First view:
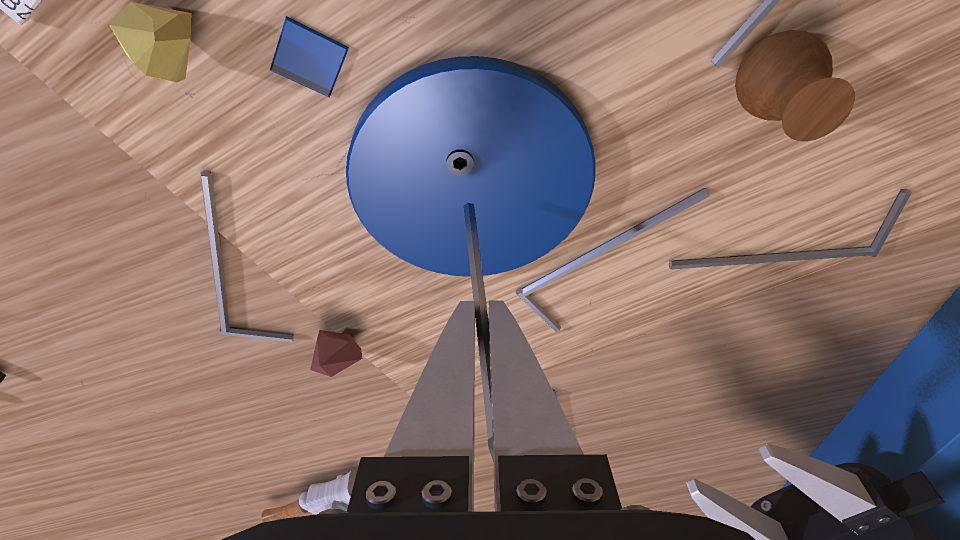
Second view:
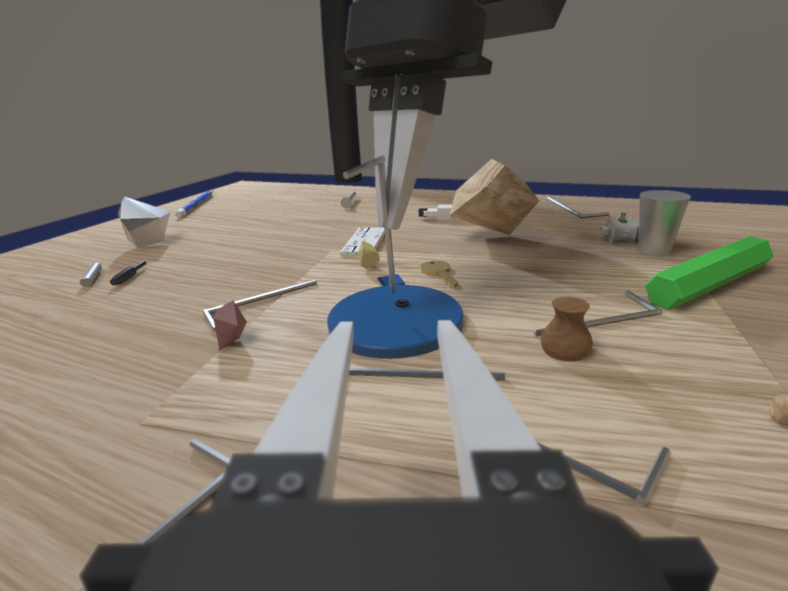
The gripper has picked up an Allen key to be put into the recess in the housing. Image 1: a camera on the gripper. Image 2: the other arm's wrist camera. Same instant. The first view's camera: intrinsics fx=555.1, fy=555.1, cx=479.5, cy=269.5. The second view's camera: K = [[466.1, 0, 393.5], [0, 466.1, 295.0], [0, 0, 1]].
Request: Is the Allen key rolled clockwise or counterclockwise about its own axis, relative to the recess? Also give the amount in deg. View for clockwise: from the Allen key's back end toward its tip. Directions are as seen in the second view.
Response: counterclockwise, 5 degrees
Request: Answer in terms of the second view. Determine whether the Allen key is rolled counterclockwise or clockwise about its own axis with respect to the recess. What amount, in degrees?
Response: counterclockwise, 5 degrees
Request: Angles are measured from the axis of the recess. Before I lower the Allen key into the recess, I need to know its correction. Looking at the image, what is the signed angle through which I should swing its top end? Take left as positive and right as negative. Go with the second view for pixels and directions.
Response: -2°
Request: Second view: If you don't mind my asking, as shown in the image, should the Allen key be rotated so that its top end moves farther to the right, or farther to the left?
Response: Its top end should move 2° farther to the right.
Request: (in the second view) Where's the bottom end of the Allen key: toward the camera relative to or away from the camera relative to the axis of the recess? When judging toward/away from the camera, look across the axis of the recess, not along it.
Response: toward
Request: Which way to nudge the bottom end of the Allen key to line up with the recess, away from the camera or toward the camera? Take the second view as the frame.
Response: away
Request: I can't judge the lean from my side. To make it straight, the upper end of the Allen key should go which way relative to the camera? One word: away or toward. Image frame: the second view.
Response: away
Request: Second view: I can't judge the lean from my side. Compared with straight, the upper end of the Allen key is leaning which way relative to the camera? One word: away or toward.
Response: toward
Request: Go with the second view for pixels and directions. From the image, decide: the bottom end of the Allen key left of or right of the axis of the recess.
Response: left
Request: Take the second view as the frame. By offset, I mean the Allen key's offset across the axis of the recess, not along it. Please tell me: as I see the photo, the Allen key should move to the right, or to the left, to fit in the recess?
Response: To the right
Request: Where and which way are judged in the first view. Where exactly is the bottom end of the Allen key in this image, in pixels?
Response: (469, 206)
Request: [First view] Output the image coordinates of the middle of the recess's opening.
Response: (460, 163)
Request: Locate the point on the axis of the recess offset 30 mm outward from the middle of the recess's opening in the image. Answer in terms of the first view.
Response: (461, 221)
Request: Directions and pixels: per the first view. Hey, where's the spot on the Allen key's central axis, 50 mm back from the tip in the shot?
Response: (483, 336)
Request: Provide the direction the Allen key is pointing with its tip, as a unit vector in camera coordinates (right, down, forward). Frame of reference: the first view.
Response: [-0.09, -0.74, 0.67]
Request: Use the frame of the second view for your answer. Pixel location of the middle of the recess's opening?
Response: (402, 302)
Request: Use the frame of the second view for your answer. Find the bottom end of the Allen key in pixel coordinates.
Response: (393, 292)
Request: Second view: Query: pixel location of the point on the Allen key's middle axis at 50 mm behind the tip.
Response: (386, 213)
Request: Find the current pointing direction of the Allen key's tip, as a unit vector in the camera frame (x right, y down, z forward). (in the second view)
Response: [0.08, 0.85, 0.51]
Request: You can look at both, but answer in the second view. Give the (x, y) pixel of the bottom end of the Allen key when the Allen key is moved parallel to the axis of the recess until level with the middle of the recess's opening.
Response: (394, 308)
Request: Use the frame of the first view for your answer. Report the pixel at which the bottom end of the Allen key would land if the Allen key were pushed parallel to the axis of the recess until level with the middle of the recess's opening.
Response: (468, 187)
